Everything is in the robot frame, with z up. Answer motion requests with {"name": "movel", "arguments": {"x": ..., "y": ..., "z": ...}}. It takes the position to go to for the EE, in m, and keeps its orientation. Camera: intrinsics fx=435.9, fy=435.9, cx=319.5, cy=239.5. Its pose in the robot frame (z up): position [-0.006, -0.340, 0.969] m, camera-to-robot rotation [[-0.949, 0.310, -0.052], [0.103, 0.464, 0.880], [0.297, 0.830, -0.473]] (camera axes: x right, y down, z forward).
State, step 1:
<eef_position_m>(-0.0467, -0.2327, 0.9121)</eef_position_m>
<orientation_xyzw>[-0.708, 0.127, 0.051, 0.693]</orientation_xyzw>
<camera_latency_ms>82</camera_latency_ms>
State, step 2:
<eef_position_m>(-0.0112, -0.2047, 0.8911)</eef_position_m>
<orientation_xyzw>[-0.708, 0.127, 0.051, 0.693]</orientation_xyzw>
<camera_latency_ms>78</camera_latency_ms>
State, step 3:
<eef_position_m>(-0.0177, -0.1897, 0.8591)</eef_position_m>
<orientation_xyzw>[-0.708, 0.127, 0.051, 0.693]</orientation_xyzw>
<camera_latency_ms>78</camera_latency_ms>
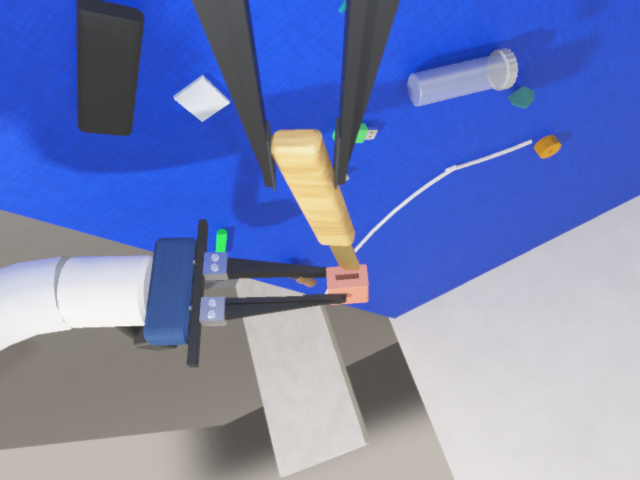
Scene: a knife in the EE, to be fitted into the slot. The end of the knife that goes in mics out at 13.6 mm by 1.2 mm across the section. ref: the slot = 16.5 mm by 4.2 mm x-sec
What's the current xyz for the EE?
(-0.0177, -0.1897, 0.8591)
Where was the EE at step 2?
(-0.0112, -0.2047, 0.8911)
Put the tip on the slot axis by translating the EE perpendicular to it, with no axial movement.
{"name": "movel", "arguments": {"x": -0.0150, "y": -0.1898, "z": 0.8560}}
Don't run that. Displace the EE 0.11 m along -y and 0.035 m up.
{"name": "movel", "arguments": {"x": -0.0177, "y": -0.2997, "z": 0.8941}}
